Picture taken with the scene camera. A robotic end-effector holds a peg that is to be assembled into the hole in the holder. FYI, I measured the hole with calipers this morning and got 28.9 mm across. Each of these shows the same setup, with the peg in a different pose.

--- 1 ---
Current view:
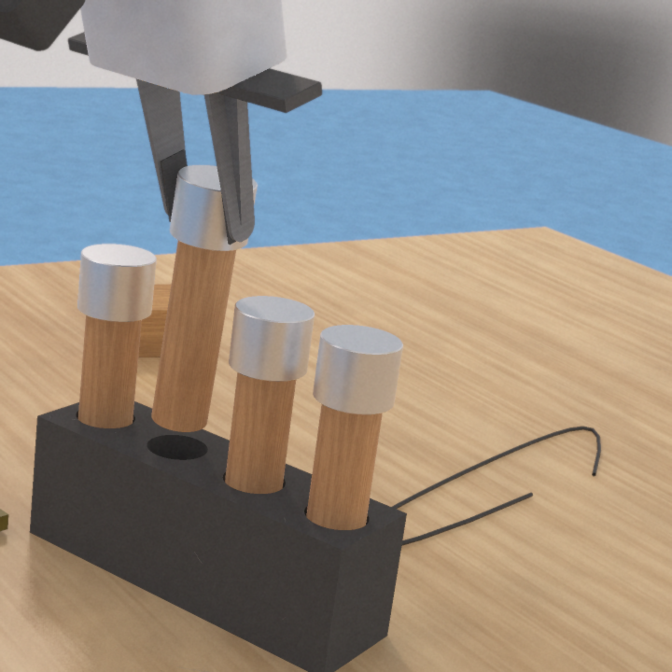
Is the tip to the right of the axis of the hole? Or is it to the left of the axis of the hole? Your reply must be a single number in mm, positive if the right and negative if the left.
0
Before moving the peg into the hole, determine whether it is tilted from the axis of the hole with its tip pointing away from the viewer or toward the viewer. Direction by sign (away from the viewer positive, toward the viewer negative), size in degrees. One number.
+4.4
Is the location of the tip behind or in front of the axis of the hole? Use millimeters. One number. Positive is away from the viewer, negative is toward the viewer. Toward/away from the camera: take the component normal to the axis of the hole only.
+2
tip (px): x=179, y=418
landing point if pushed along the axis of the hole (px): x=176, y=445
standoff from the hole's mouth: 14 mm

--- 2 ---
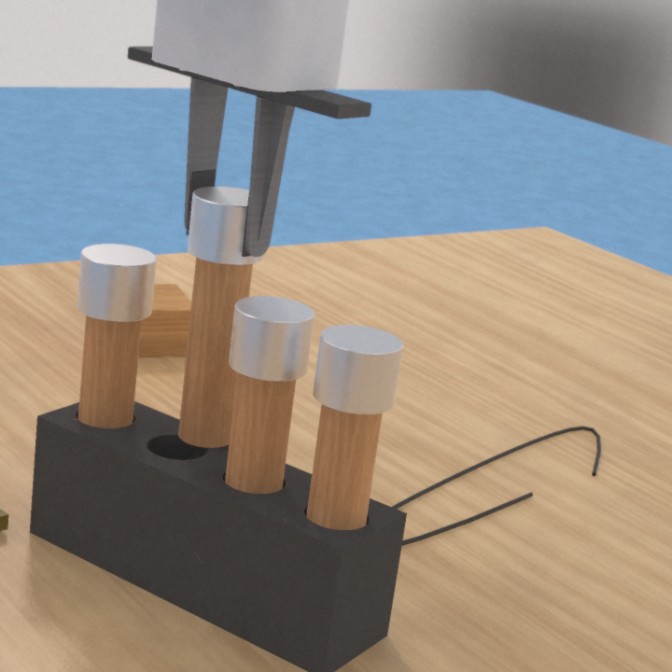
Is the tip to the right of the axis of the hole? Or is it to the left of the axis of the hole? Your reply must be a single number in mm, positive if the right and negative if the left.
+13
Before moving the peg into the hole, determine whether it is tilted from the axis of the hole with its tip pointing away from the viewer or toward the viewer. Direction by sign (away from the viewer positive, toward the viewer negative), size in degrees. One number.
0.0
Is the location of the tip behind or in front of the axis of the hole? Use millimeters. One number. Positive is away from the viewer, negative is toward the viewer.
+15
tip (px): x=205, y=436
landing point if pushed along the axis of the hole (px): x=205, y=437
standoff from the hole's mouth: 1 mm

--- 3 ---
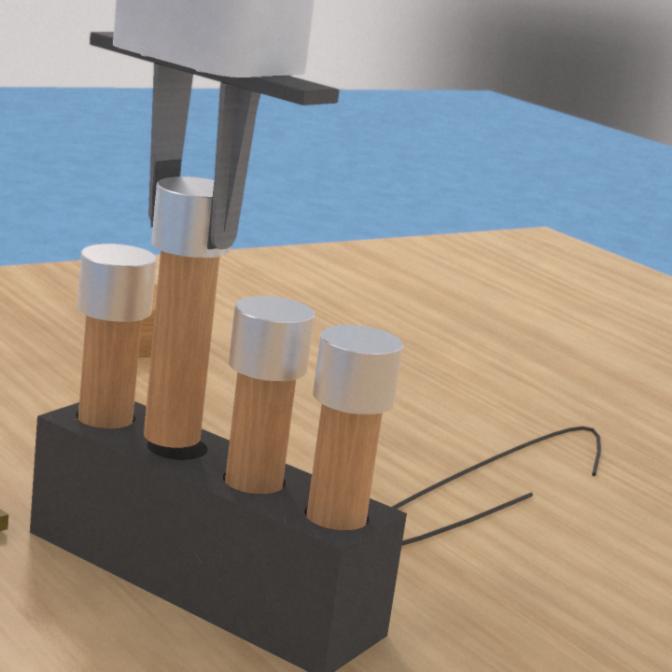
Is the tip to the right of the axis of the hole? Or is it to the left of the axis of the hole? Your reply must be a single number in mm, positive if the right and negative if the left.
-3
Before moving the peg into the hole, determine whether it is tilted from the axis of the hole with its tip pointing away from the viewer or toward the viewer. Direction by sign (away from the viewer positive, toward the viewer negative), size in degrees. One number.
0.0
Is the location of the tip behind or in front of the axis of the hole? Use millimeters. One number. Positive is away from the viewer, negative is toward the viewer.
-6
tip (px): x=172, y=435
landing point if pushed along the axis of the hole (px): x=170, y=451
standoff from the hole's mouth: 8 mm
